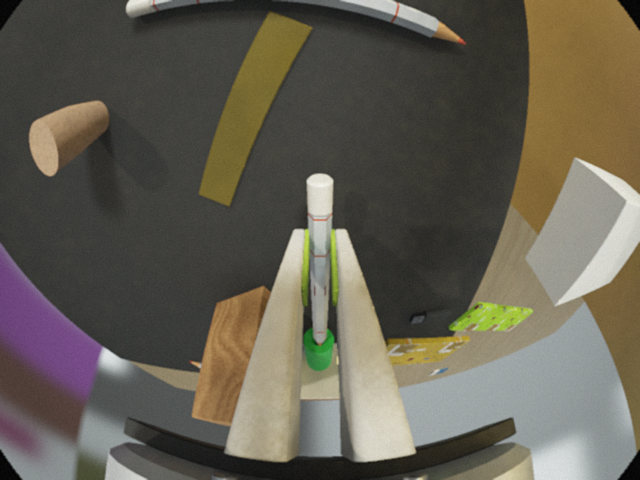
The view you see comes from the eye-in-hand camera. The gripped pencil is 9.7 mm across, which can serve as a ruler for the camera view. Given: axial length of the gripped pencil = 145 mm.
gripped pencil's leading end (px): (319, 345)
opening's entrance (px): (318, 339)
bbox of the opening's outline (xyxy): [312, 334, 324, 344]
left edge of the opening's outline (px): (312, 339)
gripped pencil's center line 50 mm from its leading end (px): (319, 315)
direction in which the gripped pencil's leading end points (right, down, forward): [0.00, 0.75, 0.66]
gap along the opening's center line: 1.7 mm
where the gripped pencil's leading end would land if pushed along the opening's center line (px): (319, 346)
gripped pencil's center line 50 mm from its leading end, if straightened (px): (319, 315)
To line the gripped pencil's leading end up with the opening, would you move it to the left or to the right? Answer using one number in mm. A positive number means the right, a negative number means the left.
-1.1
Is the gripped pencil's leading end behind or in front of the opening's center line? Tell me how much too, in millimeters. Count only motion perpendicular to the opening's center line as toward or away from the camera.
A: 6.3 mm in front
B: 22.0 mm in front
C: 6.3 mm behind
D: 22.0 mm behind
A
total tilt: 0°
